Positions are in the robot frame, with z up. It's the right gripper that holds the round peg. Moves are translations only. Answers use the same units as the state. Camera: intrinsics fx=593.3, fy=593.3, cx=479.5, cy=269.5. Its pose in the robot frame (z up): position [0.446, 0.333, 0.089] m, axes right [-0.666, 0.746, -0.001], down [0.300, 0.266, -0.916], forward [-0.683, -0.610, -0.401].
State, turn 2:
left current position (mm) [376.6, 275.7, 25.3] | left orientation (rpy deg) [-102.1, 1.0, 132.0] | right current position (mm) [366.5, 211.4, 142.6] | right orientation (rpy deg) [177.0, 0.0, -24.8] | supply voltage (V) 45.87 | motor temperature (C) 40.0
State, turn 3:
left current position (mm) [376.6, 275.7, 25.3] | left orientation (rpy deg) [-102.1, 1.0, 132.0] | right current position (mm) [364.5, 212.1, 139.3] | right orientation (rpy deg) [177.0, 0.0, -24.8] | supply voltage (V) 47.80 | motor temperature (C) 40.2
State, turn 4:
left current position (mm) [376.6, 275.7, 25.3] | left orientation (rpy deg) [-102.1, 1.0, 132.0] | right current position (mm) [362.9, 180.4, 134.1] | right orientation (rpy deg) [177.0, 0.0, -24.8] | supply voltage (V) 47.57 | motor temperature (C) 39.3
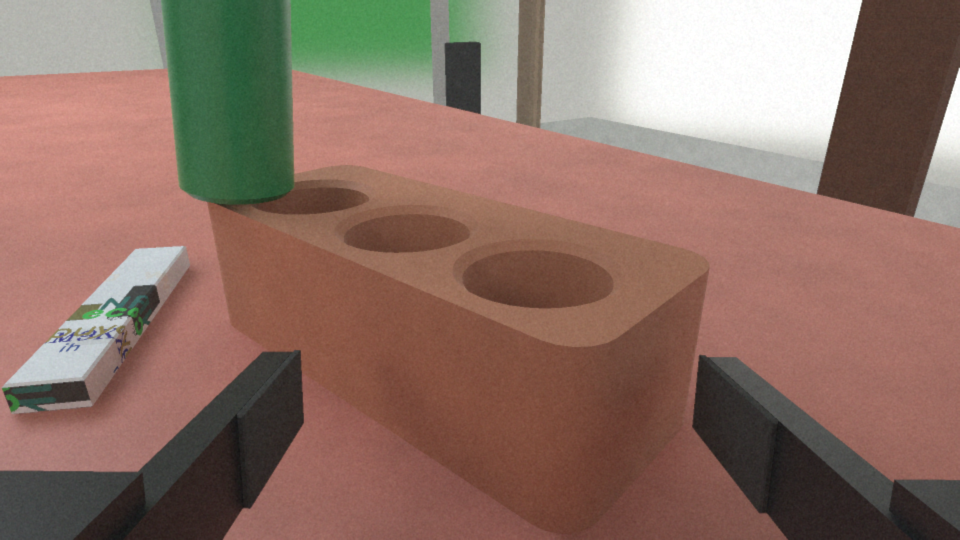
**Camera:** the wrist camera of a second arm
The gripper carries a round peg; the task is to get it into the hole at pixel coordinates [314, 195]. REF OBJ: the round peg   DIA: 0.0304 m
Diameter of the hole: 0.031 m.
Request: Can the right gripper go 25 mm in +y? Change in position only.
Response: [0.0, 25.0, 0.0]
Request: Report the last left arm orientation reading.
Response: [-102.1, 1.0, 132.0]
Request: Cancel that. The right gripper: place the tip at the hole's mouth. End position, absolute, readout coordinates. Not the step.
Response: [348.4, 195.7, 132.6]
